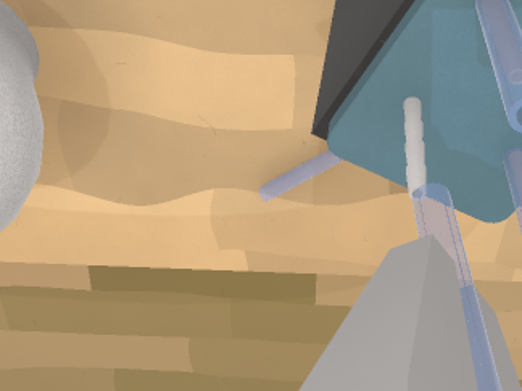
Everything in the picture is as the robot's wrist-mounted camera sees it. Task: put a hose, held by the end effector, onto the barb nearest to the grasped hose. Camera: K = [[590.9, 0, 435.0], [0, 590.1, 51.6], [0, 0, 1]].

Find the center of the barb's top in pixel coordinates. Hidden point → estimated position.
[417, 194]
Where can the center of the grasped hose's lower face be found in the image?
[431, 196]
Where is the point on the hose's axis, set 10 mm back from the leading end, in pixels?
[440, 237]
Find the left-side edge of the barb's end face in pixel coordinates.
[408, 194]
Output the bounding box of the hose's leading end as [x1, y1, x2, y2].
[412, 181, 449, 211]
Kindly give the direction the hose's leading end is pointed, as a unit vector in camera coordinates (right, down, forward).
[-0.16, -0.46, 0.87]
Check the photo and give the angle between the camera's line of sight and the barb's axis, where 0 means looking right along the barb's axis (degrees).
44
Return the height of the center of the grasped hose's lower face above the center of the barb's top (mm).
2.1
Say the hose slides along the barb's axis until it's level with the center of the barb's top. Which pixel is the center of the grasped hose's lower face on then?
[430, 188]
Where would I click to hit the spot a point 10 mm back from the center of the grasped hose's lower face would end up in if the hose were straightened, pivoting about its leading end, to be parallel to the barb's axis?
[434, 239]
